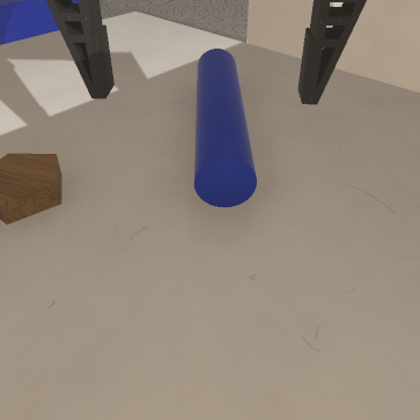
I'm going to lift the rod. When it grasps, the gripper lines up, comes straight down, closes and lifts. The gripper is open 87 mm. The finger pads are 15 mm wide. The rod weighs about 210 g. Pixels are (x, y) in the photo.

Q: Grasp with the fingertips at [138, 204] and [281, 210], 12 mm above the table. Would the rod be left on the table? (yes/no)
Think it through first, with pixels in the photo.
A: Way in: clear.
Between the pads: nothing. They close 6 mm to the side of it.
Answer: yes
